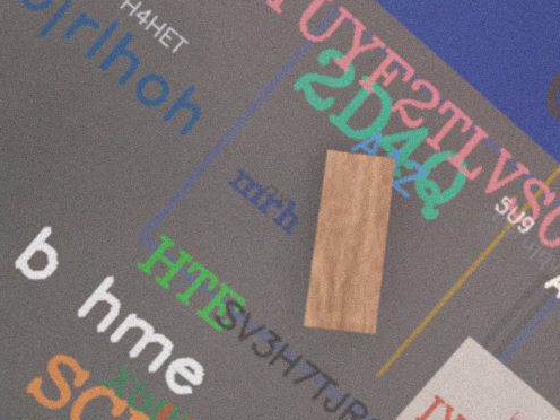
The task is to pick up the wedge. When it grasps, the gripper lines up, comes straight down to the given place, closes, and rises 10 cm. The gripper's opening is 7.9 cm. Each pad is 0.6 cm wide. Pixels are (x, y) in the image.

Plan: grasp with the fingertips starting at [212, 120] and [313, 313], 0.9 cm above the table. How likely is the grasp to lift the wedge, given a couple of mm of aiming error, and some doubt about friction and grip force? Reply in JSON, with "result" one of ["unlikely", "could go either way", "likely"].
{"result": "unlikely"}
